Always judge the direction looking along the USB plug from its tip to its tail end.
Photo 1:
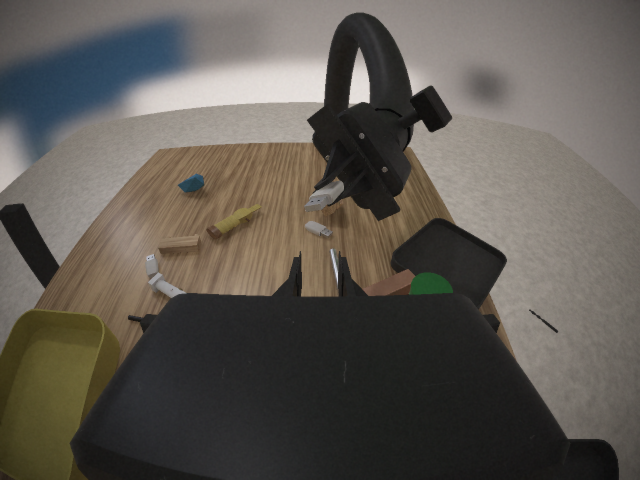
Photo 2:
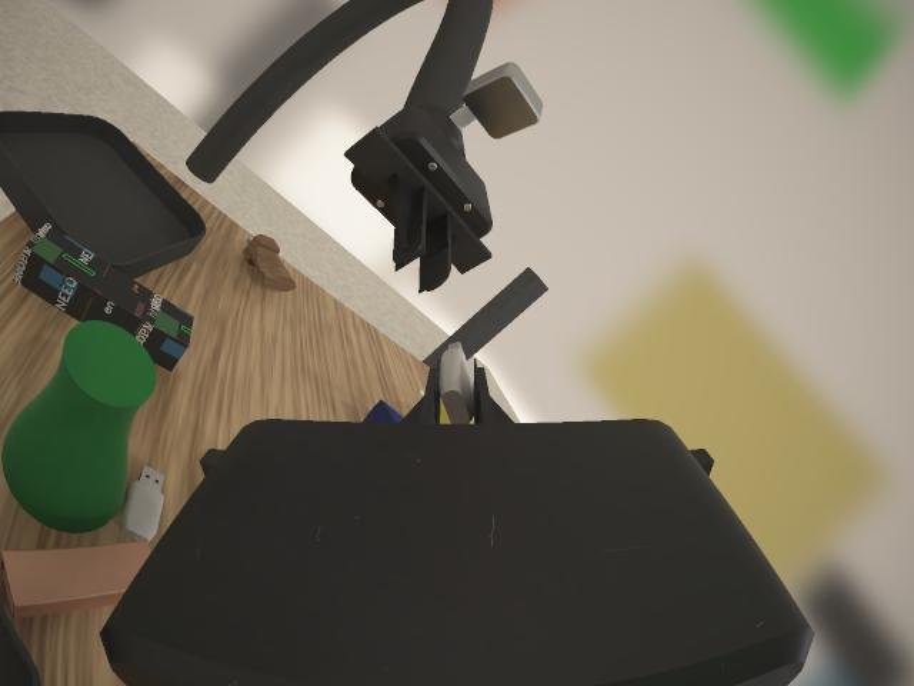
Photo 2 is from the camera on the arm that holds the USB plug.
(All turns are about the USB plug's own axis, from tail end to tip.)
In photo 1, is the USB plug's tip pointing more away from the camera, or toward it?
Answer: Toward

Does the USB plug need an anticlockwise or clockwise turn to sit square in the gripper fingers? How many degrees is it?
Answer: 18° anticlockwise

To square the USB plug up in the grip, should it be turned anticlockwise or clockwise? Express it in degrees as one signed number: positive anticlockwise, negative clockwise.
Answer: 18
